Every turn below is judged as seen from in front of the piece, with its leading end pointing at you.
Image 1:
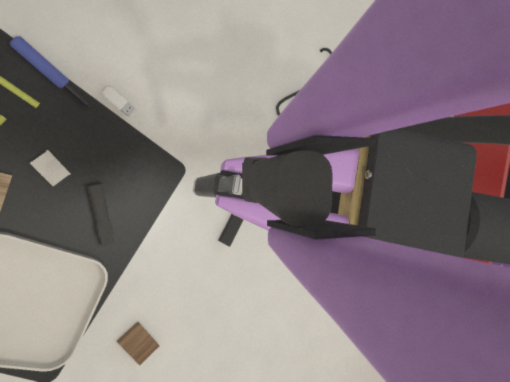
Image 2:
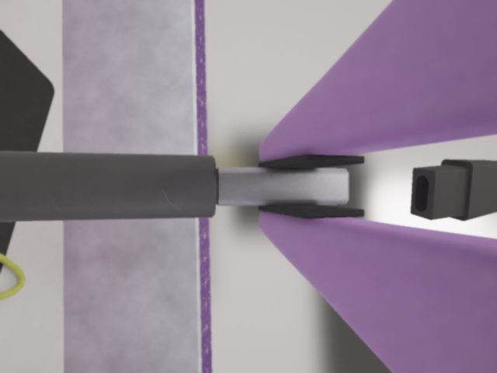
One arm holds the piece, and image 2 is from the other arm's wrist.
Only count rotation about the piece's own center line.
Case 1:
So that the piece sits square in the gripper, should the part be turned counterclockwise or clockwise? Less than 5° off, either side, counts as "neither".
neither
